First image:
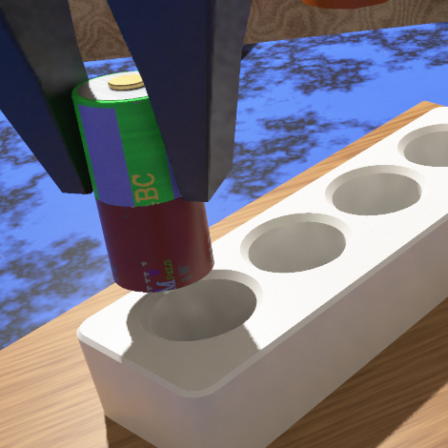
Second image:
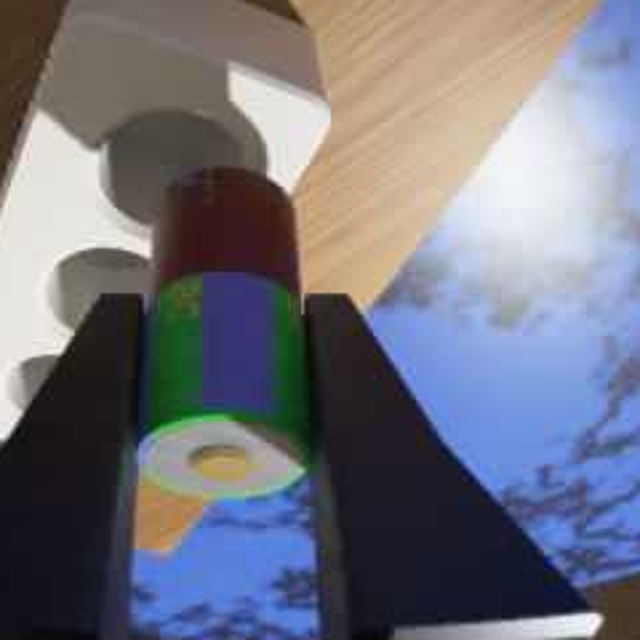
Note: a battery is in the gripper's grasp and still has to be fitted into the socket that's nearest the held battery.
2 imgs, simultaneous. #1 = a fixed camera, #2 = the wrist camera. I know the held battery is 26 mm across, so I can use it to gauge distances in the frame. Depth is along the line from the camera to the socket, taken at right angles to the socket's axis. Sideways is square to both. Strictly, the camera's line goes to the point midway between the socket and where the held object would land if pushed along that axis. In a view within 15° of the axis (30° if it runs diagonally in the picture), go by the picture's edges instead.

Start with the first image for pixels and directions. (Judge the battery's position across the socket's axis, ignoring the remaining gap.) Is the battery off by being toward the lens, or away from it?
Away from the lens, 7.7 mm.
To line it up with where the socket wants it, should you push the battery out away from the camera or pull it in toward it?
Pull in
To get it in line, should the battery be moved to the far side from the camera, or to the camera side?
To the camera side, 7.7 mm.
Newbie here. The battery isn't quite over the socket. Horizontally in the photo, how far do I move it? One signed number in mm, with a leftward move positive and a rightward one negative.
-6.9 mm
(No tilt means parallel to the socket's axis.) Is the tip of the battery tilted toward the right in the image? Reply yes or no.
no
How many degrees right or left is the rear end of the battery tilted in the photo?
4° right.
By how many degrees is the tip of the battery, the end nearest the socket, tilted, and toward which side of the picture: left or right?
4° to the left
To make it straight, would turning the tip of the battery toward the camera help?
No
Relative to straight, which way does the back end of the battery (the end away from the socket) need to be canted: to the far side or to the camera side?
Camera side
